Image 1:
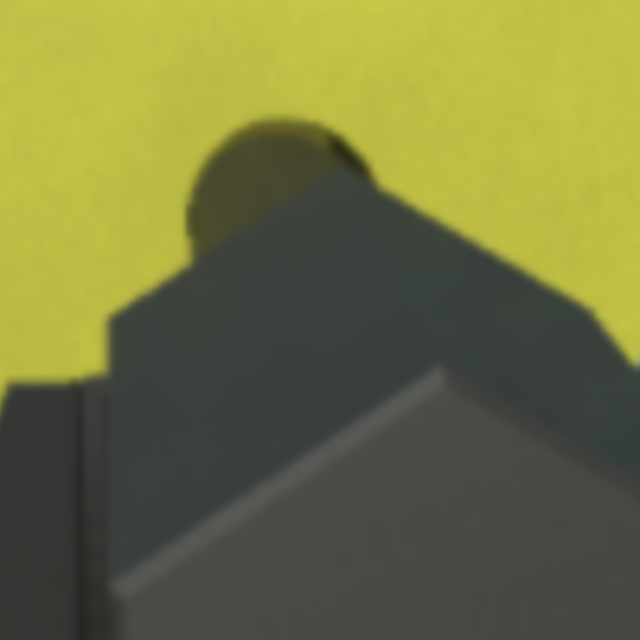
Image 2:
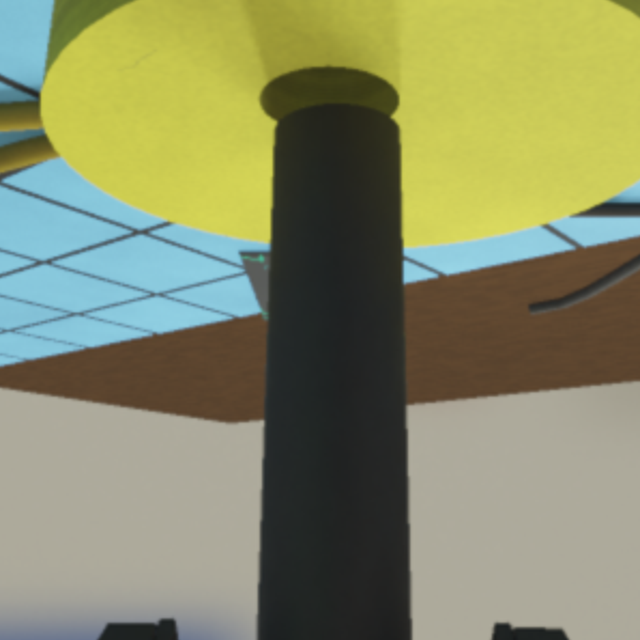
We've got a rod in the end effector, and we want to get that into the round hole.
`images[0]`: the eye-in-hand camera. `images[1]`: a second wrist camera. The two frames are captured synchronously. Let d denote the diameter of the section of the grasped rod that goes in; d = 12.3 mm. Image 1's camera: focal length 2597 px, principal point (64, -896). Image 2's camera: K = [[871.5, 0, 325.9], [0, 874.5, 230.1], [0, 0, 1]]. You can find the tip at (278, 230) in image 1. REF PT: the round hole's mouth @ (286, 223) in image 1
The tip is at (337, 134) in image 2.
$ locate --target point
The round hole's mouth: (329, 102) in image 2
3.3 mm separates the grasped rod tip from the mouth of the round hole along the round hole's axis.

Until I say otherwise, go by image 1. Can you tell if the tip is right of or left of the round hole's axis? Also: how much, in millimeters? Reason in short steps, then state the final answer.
Tip at (278, 230), round hole at (286, 223)
Gap along the axis ≈ 3.3 mm
Pushed straight in, it lands at (274, 220)
Its miss has a component of 11.5 px left
Scale that way ≈ 14.57 px/mm
Offset = 11.5 / 14.57 = 0.8 mm
=> Left, 0.8 mm

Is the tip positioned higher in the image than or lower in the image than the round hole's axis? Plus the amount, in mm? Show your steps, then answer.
Tip at (278, 230), round hole at (286, 223)
Gap along the axis ≈ 3.3 mm
Pushed straight in, it lands at (274, 220)
Its miss has a component of 2.7 px up in the image
Scale that way ≈ 15.6 px/mm
Offset = 2.7 / 15.6 = 0.2 mm
=> Higher, 0.2 mm

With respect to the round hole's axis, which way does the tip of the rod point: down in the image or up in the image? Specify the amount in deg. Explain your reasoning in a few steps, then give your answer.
Tip at (278, 230)
50 mm back along its center line: (348, 445)
If it were straight, that would be at (348, 431)
The difference has a component of 14.4 px down in the image
At about 22.4 px/mm, that's 14.4 / 22.4 = 0.6 mm
Its back end leans asin(0.6 / 50) = 1° that way, so its tip points up in the image
=> Up, 1 degree
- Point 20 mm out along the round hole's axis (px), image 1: (309, 286)
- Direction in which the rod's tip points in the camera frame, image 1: [0.01, 0.21, 0.98]
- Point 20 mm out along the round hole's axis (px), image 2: (327, 300)
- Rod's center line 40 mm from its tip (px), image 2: (334, 579)
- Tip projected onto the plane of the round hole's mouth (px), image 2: (337, 103)
